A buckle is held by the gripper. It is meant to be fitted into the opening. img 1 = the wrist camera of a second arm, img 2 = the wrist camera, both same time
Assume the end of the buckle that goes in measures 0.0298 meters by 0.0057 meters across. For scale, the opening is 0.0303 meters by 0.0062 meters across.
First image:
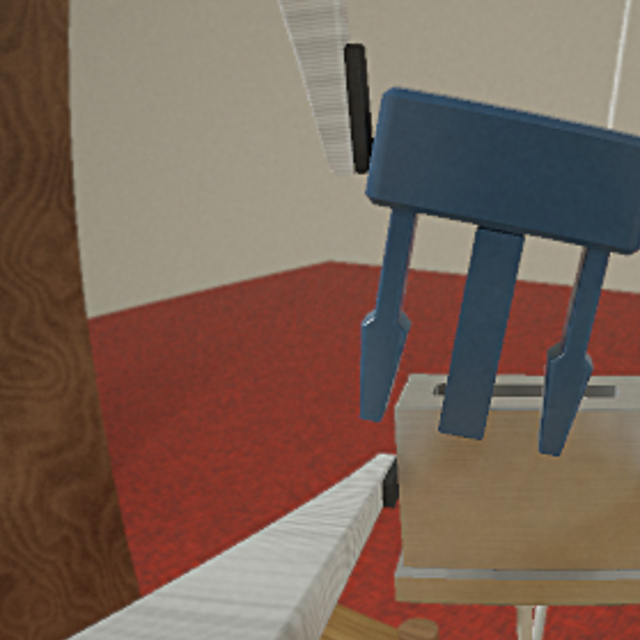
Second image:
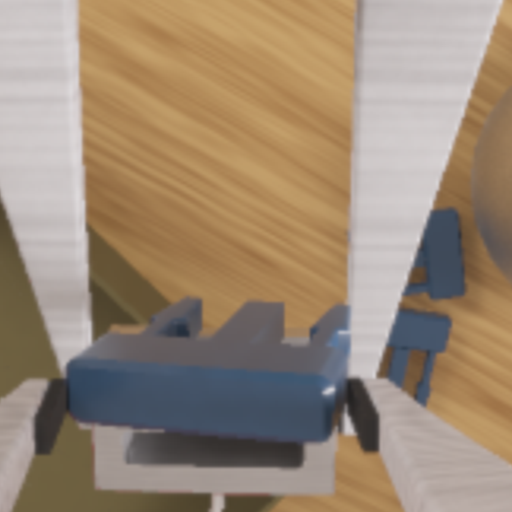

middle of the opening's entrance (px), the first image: x=526, y=390
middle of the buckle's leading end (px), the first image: x=461, y=429
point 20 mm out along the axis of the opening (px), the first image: x=527, y=269
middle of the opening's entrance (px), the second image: x=213, y=450
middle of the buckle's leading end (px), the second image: x=266, y=318
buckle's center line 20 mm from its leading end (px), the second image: x=236, y=353
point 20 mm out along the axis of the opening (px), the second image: x=205, y=506
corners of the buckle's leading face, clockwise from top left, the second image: x=183, y=296, x=351, y=304, x=351, y=340, x=184, y=331
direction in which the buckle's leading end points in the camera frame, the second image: [0.23, -0.12, 0.96]
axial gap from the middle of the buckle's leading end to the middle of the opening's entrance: 2.9 mm
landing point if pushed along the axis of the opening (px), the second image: x=266, y=312
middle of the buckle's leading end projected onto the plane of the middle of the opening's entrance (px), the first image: x=461, y=448
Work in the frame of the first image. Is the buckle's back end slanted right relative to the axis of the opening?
yes
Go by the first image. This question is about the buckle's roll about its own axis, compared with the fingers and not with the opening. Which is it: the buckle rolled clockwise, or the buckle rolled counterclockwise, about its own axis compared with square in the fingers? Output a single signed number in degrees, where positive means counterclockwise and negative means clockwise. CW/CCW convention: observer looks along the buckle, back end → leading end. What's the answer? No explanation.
0
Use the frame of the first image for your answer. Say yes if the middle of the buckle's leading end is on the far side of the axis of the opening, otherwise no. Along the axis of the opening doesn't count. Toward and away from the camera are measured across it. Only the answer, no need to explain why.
no
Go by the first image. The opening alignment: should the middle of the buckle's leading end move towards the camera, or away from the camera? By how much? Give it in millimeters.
23.8 mm away
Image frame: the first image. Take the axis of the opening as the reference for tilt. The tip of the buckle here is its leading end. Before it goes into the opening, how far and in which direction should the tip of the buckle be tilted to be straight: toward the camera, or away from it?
4° toward the camera
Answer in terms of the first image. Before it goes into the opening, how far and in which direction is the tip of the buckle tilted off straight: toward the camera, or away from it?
4° away from the camera
